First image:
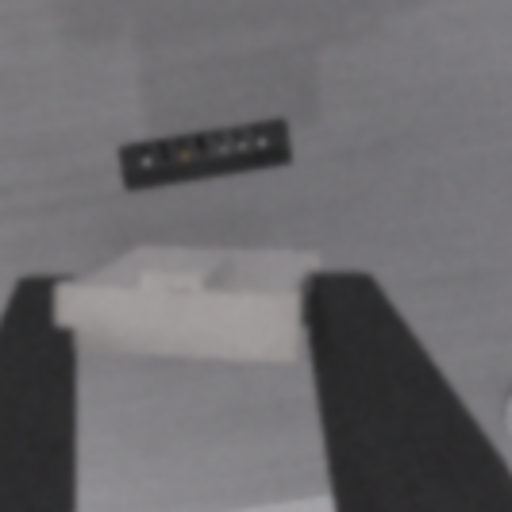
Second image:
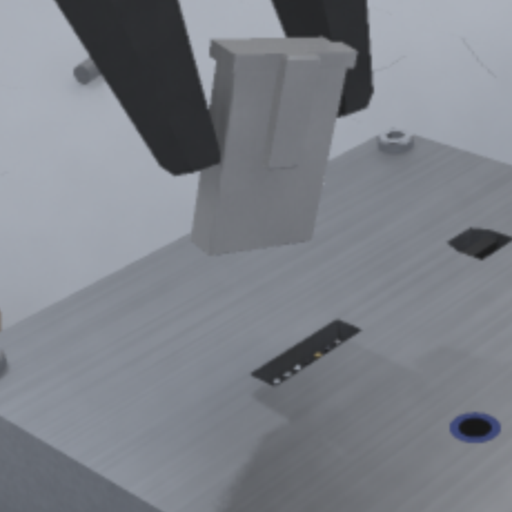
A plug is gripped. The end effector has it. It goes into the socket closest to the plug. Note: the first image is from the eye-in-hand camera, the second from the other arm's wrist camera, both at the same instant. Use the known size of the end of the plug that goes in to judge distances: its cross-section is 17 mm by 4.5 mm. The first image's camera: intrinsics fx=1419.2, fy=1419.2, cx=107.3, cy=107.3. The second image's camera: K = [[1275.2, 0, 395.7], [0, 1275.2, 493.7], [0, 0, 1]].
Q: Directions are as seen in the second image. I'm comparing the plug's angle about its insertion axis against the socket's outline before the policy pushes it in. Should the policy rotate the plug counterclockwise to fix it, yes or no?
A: Yes.
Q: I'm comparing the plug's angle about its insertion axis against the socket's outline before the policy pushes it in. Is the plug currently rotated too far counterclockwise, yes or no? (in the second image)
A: No.
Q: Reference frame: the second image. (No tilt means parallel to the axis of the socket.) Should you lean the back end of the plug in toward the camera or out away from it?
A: toward
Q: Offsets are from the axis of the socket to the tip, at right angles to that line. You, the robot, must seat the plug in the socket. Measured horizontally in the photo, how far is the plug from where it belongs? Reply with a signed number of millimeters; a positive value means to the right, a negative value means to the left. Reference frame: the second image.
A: -5.7 mm
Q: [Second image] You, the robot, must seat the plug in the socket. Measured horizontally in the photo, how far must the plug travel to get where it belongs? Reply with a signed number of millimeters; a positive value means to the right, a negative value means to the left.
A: +5.7 mm
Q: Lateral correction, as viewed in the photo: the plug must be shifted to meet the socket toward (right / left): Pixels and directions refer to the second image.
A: Right
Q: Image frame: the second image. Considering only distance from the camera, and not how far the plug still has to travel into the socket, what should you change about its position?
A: Move it closer to the camera
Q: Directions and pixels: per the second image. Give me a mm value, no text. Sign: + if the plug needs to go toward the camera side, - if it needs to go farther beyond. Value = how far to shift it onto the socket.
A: 6.6
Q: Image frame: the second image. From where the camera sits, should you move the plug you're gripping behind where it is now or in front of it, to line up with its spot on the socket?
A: In front
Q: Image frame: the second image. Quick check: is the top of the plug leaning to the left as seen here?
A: No.
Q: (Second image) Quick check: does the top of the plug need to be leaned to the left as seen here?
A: Yes.
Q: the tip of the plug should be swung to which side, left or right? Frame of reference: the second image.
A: right
